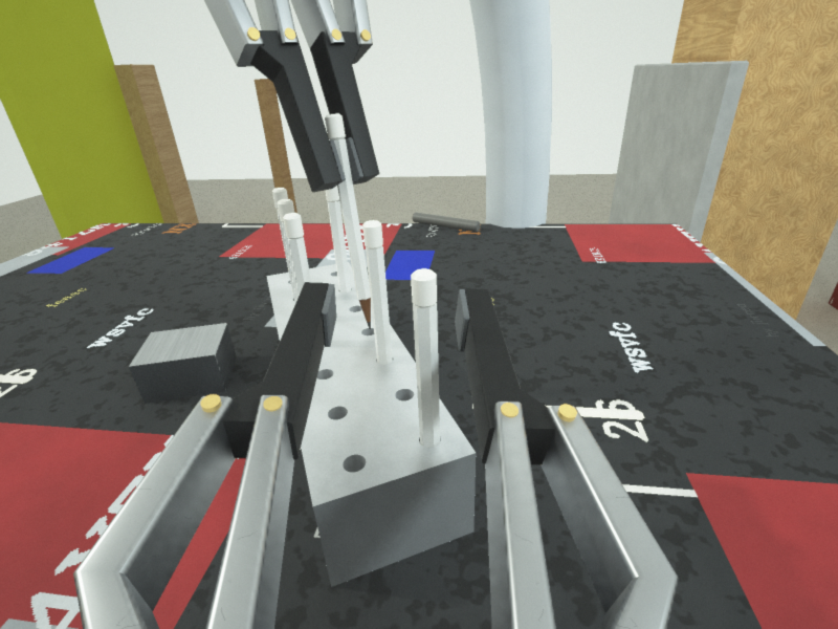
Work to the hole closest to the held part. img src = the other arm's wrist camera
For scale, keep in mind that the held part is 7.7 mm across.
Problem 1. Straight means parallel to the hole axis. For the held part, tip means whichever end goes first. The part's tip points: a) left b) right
b

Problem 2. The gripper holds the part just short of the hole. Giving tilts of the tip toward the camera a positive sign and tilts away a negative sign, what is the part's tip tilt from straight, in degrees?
+6°

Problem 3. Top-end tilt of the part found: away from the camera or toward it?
The top end is tilted 6° away from the camera.

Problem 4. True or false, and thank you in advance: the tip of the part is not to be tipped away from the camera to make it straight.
False
